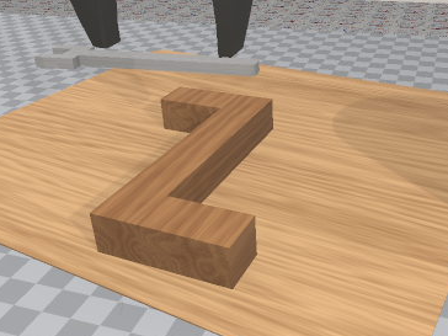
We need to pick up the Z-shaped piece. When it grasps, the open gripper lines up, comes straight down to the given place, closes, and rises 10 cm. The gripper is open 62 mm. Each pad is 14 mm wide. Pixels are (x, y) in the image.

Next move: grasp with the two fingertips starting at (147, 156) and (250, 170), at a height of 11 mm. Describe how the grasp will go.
It's held firmly, and lifts cleanly.
